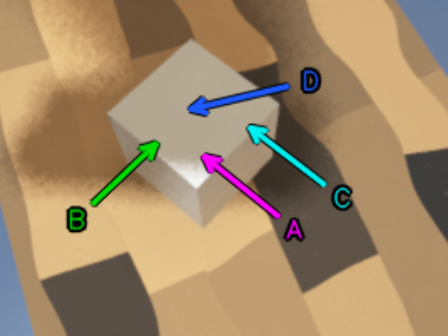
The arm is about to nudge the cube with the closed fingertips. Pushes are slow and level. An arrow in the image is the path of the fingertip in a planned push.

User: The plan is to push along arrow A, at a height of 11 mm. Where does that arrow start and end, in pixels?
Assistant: From [277, 215] to [204, 157]

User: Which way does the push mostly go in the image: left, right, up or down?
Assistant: left

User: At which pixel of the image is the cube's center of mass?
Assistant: [197, 137]

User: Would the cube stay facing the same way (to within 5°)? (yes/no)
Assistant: yes
